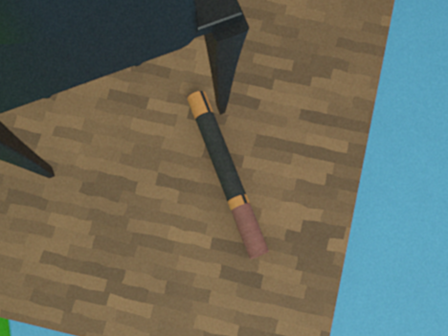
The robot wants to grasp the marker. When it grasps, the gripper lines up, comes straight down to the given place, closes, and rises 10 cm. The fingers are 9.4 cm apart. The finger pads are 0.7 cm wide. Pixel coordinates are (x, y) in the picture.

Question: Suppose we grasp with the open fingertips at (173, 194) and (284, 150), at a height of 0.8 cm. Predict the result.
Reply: It's held firmly, and lifts cleanly.
